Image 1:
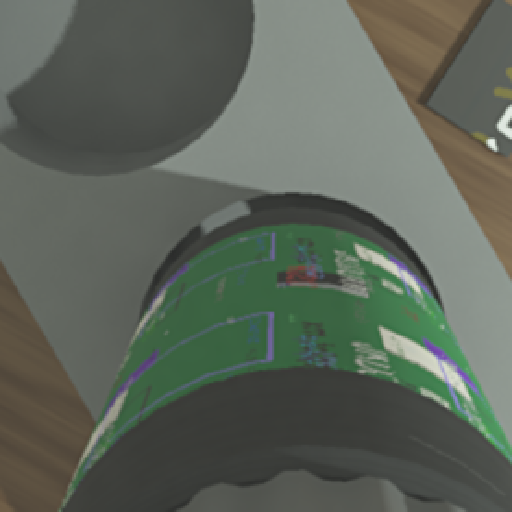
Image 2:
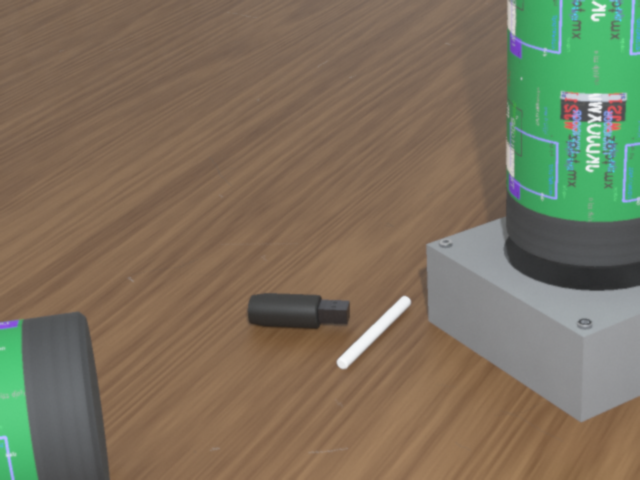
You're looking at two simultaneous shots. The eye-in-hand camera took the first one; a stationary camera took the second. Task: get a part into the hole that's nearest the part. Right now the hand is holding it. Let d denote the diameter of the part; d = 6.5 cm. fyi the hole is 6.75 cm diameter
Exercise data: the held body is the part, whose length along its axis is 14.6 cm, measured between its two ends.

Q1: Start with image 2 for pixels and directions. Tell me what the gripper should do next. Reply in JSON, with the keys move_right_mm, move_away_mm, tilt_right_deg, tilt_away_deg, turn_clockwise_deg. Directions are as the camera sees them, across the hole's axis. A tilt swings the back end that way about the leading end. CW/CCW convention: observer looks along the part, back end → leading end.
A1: {"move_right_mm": 0.2, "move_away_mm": 0.0, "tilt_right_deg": 0, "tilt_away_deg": 0, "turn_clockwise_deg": 0}
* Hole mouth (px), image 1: (292, 349)
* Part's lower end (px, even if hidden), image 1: (292, 362)
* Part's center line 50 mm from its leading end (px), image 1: (295, 455)
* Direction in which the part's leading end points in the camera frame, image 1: [-0.03, 0.02, 1.00]
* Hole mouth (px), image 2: (590, 249)
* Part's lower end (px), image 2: (590, 231)
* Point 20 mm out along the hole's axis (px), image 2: (592, 202)
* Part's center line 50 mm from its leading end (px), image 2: (595, 110)
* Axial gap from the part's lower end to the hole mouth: 7.6 mm
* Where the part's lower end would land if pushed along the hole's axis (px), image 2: (590, 249)
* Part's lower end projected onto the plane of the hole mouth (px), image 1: (292, 351)
